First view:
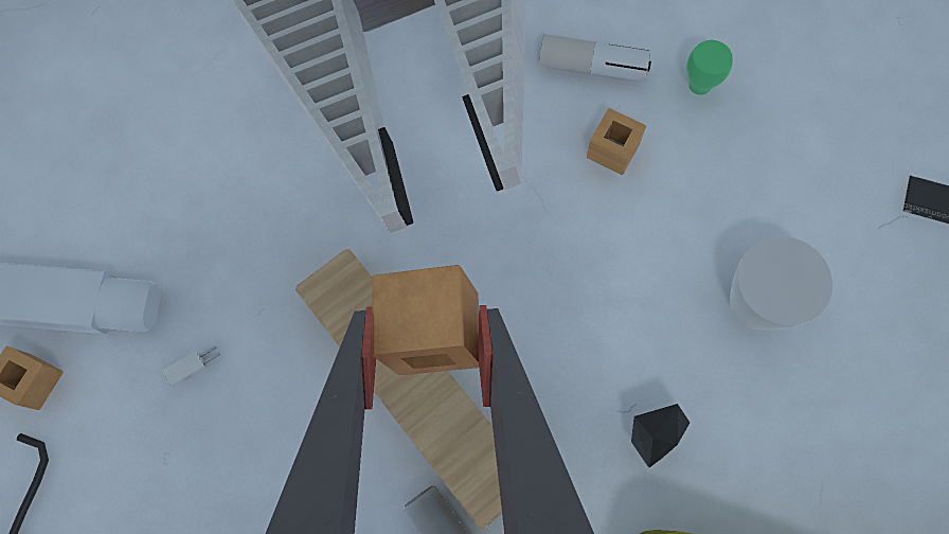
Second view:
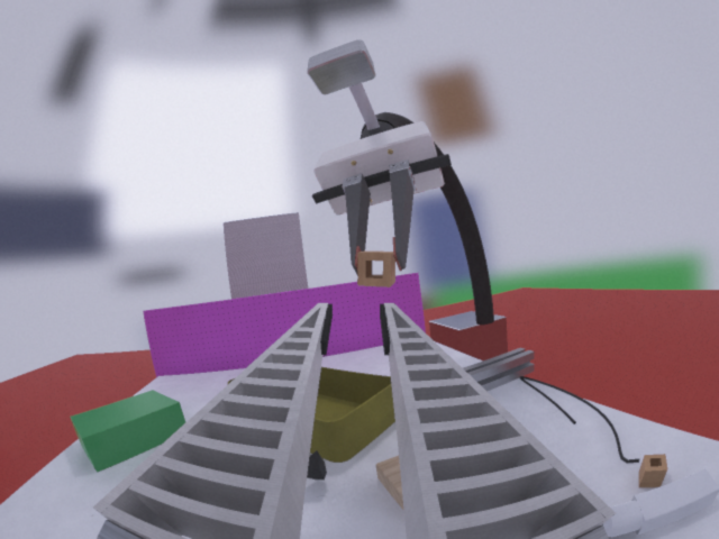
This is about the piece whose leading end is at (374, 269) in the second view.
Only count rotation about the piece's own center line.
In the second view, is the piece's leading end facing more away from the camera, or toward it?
toward
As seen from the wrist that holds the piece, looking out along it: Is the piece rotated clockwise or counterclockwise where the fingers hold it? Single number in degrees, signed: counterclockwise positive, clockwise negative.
15.0
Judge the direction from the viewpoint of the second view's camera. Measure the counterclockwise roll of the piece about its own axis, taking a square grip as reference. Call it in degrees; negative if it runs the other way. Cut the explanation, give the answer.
-15.0
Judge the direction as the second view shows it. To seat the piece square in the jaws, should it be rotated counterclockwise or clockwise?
counterclockwise
